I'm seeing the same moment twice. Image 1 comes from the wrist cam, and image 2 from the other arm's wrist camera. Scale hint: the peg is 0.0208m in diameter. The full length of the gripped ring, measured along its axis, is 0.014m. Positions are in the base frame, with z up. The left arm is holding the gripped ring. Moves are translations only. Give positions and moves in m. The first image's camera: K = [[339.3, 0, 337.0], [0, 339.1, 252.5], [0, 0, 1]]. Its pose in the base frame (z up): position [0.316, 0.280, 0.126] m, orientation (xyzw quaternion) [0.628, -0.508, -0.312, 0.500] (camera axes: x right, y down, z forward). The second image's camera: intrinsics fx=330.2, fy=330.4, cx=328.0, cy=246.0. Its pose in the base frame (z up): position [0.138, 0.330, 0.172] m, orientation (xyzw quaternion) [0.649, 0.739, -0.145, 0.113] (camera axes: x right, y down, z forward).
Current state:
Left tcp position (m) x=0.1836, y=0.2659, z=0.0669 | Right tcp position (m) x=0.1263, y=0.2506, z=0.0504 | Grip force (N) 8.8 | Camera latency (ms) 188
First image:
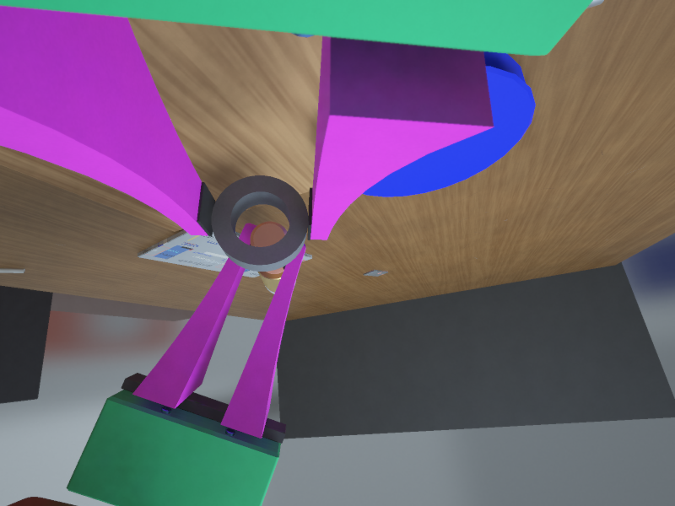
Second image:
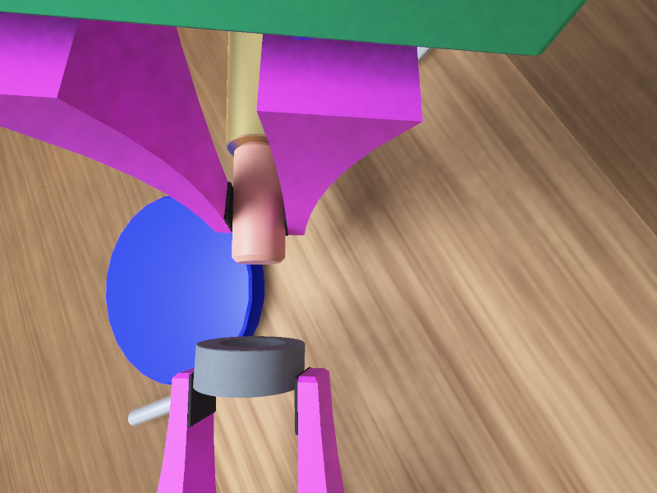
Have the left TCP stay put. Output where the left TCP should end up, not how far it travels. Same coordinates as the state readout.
x=0.1836, y=0.2659, z=0.0669
